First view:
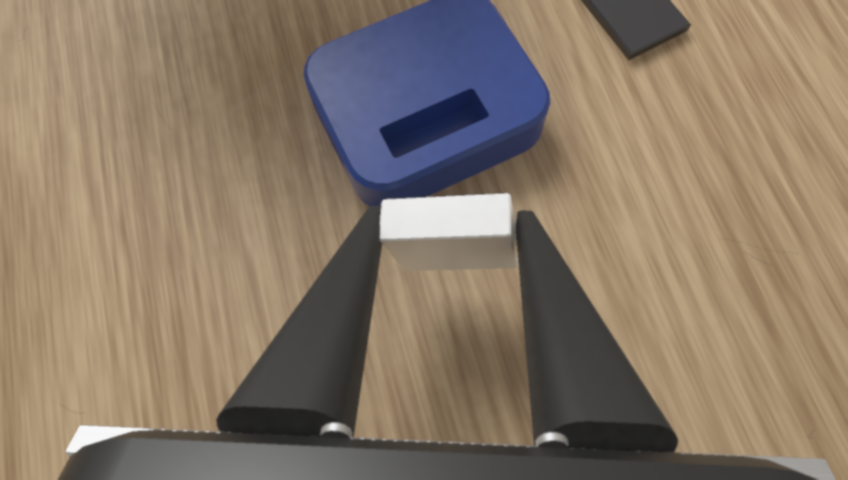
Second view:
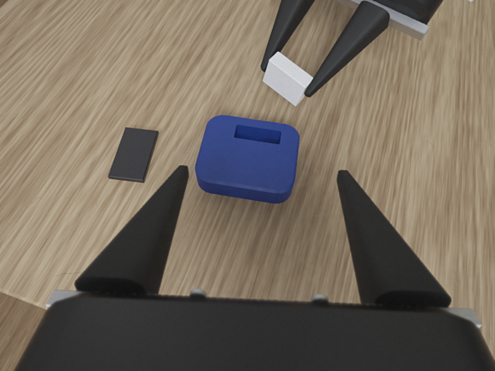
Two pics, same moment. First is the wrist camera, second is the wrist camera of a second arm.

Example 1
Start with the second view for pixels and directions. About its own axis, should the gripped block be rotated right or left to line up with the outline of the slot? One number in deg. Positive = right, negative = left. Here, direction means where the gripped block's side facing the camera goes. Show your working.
Across its bottom, its midline runs from (266, 77) to (299, 101)
Matched to the slot, that would run from (263, 84) to (302, 94)
So it's rolled about 28° left
Answer: 28

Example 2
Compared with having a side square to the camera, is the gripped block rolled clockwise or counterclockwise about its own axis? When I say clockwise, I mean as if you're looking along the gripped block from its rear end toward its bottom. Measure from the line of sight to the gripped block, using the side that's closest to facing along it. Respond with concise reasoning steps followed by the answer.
Across its bottom, its midline runs from (266, 77) to (299, 101)
Square to the camera, that would run from (264, 81) to (302, 97)
So it's rolled about 17° clockwise
Answer: Clockwise

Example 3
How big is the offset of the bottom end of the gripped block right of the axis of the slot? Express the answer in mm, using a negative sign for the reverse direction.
14.2

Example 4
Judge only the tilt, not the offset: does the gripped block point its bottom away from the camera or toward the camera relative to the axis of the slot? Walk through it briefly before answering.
Bottom at (283, 89)
20 mm back along its center line: (290, 72)
If it were straight, that would be at (286, 69)
The difference has a component of 2.4 px toward the camera
At about 1.0 px/mm, that's 2.4 / 1.0 = 2.4 mm
Its rear end leans asin(2.4 / 20) = 7° that way, so its bottom points away from the camera
Answer: Away

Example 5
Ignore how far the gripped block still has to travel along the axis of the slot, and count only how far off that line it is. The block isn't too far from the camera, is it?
Yes, it is.

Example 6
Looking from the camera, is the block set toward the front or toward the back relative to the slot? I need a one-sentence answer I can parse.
It is set toward the back.

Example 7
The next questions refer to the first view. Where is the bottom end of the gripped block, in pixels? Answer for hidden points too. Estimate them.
(459, 251)

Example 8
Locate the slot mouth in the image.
(434, 122)

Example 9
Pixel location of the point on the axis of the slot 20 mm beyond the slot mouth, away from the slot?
(433, 85)

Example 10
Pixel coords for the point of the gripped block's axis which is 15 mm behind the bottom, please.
(450, 230)

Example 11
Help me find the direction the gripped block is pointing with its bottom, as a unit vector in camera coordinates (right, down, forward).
[0.21, 0.37, 0.91]

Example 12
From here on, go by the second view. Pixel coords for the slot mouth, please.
(257, 134)

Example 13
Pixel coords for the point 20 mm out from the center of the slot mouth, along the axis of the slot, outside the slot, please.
(259, 116)

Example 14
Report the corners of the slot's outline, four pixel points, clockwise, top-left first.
(236, 124), (281, 131), (279, 144), (233, 137)

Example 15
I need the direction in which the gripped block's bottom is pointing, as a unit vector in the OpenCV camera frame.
[-0.16, 0.34, 0.93]

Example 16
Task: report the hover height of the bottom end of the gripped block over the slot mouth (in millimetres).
4.3 mm

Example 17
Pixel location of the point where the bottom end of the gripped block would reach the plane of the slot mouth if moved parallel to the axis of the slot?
(282, 93)

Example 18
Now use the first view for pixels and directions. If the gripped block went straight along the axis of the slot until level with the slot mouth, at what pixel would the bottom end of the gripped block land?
(459, 255)
